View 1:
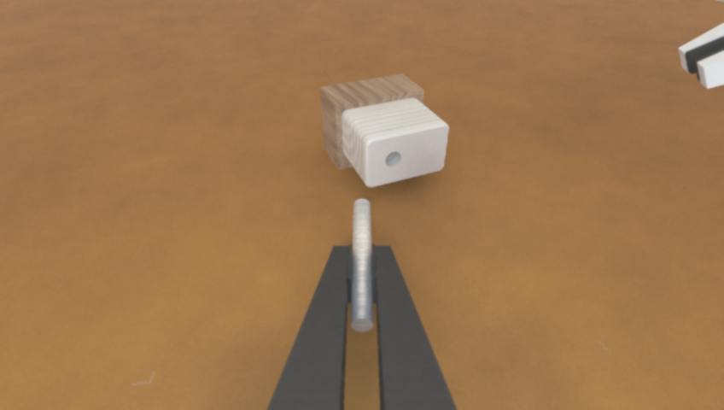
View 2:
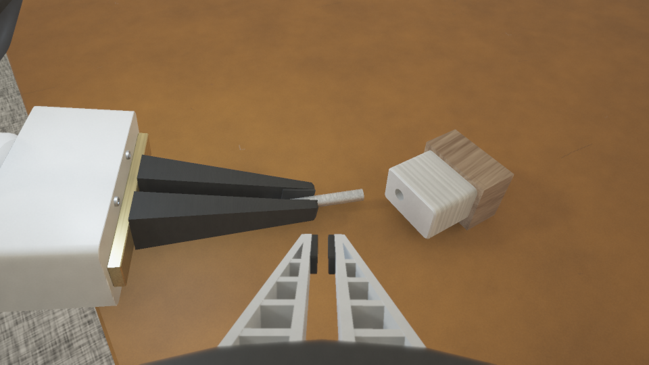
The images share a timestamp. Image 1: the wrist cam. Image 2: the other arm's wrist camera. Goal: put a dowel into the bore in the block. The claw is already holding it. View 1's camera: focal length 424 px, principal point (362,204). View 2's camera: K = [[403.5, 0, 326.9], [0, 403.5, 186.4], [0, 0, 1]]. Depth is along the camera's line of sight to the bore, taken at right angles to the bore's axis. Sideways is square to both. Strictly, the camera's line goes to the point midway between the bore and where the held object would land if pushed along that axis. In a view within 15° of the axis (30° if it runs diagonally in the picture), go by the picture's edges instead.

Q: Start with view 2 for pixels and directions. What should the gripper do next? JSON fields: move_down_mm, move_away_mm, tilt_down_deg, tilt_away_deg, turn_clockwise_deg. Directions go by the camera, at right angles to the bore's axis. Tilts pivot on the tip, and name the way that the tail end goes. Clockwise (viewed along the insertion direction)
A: {"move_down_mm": 9.6, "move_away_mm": -21.0, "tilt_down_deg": 17, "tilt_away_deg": -15, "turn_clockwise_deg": 0}
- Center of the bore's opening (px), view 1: (393,159)
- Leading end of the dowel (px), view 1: (362,205)
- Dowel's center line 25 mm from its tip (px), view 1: (362,247)
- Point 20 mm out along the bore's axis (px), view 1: (414,183)
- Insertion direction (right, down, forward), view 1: [-0.37, -0.57, 0.73]
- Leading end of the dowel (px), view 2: (362,194)
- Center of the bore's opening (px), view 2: (399,194)
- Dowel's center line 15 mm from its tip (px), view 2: (339,198)
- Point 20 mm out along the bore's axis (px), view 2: (371,208)
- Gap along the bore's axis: 11.2 mm
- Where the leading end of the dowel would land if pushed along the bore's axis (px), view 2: (377,187)
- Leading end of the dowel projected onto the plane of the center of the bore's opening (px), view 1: (352,191)
